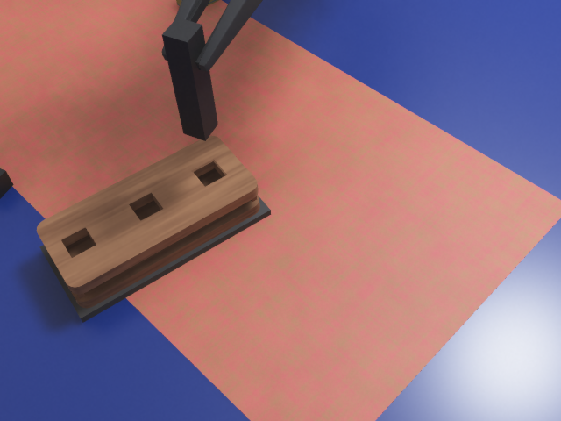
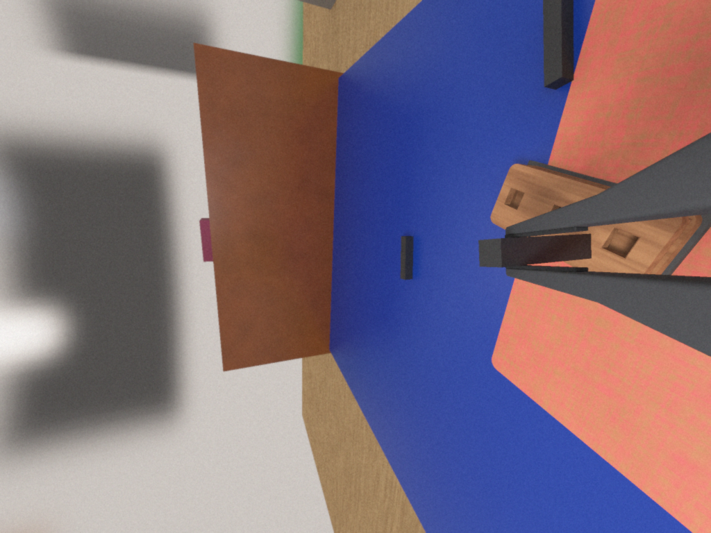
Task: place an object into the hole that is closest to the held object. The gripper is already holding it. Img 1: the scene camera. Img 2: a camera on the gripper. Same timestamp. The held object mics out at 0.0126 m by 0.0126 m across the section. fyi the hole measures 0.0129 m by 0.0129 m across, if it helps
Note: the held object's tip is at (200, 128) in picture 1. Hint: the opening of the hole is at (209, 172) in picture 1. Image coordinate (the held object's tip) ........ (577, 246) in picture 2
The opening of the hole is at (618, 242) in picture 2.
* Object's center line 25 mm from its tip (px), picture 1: (193, 91)
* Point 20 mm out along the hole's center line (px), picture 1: (204, 147)
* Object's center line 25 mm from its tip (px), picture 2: (544, 249)
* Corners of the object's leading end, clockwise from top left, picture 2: (565, 235), (591, 233), (591, 258), (565, 258)
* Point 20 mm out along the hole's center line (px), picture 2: (596, 243)
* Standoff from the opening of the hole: 34.8 mm
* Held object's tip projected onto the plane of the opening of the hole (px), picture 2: (617, 244)
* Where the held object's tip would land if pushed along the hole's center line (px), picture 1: (210, 174)

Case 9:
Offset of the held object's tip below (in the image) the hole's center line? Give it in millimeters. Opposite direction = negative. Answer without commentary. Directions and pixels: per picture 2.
1.0

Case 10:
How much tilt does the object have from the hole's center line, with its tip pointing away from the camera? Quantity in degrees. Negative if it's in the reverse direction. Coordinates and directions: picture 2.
-1

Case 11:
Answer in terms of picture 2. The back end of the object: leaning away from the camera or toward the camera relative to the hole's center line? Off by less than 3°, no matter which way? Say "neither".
neither

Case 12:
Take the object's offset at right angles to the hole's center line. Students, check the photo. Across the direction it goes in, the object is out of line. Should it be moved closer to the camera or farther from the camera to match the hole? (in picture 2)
Closer

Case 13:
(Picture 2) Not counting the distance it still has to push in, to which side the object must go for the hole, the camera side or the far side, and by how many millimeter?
To the camera side, 0.8 mm.

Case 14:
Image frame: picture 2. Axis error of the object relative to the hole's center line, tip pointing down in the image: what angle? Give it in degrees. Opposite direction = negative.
-1

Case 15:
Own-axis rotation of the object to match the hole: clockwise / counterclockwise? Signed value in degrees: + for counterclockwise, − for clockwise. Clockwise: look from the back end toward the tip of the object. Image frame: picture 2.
-30
